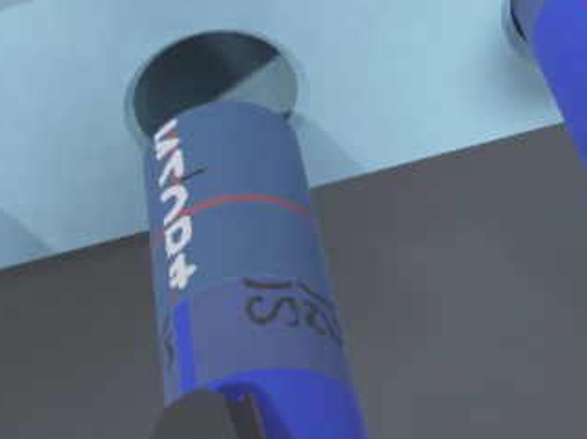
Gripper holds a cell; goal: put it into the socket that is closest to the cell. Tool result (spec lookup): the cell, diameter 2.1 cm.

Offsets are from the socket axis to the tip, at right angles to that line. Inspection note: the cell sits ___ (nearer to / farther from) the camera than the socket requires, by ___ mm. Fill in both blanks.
Farther from, 4.6 mm
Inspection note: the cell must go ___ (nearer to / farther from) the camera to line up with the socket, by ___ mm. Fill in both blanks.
Nearer to, 4.6 mm
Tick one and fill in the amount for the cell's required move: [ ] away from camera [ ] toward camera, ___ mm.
Toward camera, 4.6 mm
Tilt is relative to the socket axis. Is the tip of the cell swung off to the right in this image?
No.
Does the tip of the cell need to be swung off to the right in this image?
Yes.
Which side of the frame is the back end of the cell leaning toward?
Right
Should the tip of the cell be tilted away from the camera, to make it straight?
Yes
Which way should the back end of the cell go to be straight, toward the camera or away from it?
Toward the camera, by 2°.
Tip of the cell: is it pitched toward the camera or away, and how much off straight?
Toward, 2°
